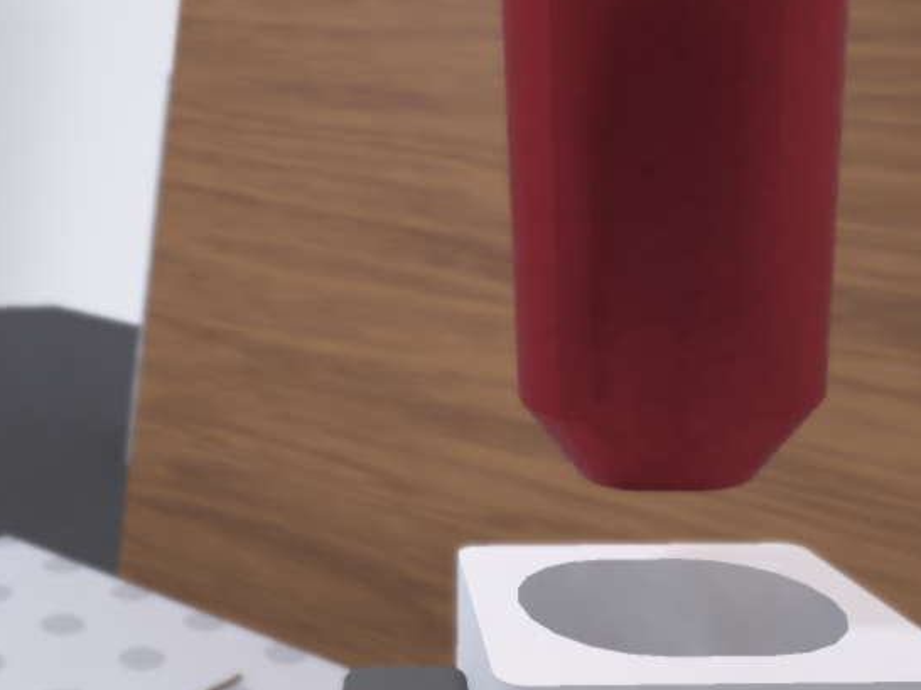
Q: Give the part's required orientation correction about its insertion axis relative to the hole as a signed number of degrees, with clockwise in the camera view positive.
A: -12°
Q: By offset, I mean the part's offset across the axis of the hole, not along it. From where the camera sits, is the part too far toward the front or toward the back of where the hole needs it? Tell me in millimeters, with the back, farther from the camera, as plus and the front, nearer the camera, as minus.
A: +2 mm
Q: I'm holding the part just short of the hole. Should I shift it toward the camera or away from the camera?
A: I should shift it toward the camera.
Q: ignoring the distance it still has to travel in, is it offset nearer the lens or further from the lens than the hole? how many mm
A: further from the lens, 2 mm
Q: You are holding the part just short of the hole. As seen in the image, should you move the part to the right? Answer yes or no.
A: Yes
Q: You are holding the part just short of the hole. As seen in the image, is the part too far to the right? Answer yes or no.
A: No
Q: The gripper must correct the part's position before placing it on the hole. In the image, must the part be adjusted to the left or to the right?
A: To the right
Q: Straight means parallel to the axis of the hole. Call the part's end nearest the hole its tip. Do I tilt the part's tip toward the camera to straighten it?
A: Yes.
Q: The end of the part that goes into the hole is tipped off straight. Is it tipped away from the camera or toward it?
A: away
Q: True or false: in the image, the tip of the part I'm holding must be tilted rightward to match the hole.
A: False
